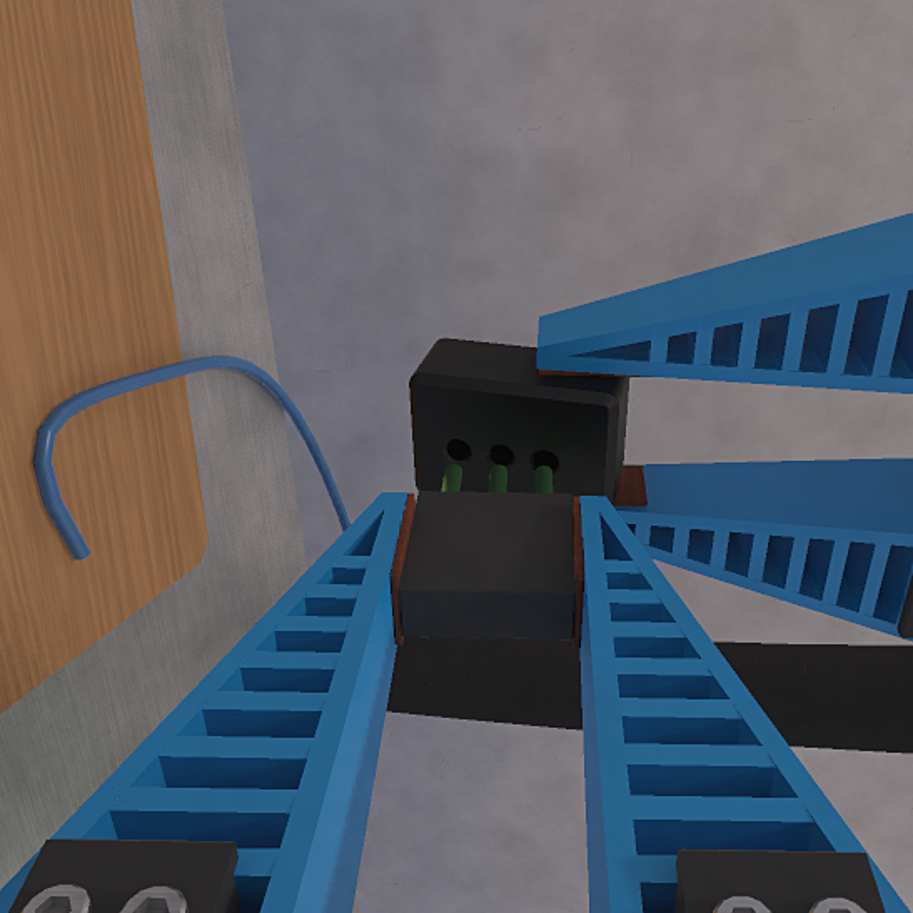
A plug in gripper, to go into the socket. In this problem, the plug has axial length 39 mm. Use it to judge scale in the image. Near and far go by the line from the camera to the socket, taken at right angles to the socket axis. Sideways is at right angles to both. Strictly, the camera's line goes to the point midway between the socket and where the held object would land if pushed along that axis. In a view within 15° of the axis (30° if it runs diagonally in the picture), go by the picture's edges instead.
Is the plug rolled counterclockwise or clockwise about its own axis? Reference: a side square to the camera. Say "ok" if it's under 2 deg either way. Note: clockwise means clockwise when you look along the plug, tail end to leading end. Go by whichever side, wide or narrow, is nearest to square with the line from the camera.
Counterclockwise
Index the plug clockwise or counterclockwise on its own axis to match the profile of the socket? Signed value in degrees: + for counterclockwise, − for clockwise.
0.0
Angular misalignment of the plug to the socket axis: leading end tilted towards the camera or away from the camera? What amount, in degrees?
5.5 deg away
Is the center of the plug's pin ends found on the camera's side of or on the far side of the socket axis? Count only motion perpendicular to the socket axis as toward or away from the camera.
Far side
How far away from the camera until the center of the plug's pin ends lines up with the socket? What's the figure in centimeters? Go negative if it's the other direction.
-0.17
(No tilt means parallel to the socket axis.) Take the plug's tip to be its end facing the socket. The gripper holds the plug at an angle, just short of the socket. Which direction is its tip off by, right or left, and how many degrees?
Left, 10.4 degrees
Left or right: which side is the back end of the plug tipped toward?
Right
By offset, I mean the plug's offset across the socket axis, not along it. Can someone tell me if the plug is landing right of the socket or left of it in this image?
It's landing right of it.
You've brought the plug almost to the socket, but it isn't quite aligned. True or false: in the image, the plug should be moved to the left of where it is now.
True
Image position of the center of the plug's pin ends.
(498, 472)
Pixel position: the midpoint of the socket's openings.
(500, 457)
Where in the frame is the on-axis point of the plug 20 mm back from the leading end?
(493, 537)
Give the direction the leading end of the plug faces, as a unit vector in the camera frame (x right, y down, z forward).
[0.01, -0.51, 0.86]
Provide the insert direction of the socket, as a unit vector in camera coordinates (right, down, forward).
[0.21, -0.51, 0.83]
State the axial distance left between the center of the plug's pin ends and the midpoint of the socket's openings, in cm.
0.21
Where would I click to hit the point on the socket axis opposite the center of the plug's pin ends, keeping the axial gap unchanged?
(498, 463)
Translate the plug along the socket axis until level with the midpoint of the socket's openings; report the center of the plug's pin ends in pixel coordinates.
(501, 466)
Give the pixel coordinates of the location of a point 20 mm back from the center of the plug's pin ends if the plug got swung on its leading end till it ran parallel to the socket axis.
(468, 538)
